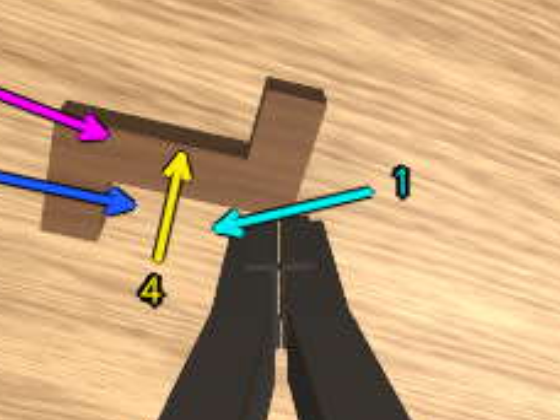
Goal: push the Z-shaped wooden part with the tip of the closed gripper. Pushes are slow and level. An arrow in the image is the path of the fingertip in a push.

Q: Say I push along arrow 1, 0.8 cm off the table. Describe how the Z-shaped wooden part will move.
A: It slides, and turns clockwise by about 20° (seen from above).
